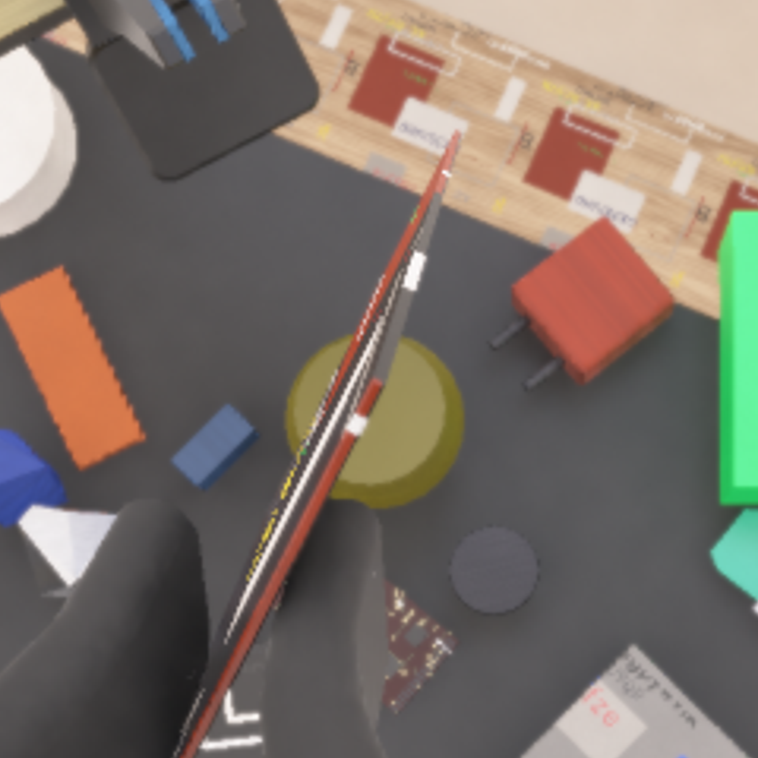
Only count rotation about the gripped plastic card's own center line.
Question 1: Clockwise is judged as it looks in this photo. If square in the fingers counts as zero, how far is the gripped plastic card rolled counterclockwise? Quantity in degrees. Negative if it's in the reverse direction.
-28

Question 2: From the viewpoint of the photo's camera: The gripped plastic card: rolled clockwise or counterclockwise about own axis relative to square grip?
clockwise
